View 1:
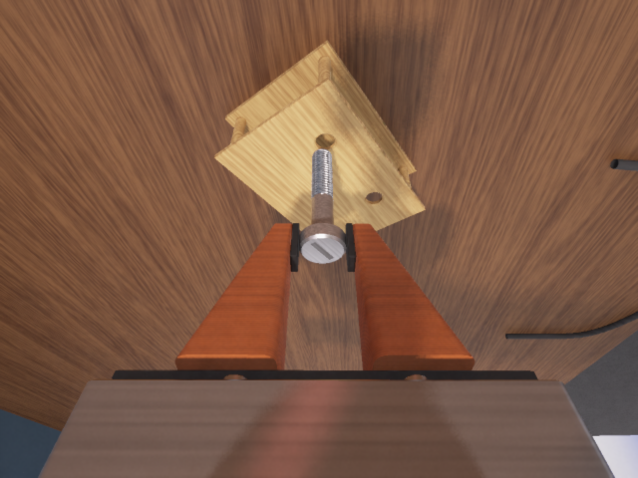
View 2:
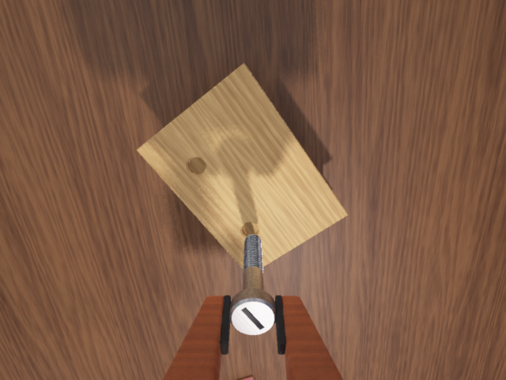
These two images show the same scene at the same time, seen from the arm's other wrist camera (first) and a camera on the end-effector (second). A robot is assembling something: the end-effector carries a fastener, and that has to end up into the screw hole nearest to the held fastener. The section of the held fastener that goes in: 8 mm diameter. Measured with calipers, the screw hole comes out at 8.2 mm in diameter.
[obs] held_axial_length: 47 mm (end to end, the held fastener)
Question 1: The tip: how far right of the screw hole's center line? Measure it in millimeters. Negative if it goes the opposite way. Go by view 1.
-1
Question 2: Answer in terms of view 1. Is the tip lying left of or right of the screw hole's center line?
Left
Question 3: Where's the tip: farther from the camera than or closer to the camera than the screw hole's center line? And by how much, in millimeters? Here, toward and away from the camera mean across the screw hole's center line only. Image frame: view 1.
Closer, 1 mm
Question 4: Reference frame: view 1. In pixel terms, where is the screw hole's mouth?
(325, 143)
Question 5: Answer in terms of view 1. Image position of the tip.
(322, 156)
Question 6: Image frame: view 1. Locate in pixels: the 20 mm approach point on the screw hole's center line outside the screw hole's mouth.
(325, 175)
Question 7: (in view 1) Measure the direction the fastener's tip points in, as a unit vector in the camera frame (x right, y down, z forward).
[0.00, -0.78, 0.63]
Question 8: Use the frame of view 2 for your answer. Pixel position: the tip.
(252, 241)
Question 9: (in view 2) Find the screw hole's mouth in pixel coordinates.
(250, 230)
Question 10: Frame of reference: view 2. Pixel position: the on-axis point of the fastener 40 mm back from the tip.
(252, 302)
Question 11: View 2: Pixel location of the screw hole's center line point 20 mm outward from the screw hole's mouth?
(249, 252)
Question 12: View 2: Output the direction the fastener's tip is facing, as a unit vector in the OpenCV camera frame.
[0.00, -0.36, 0.93]
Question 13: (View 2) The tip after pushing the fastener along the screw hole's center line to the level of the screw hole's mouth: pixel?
(252, 231)
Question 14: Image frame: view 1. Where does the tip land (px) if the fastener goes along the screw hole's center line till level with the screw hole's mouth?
(321, 141)
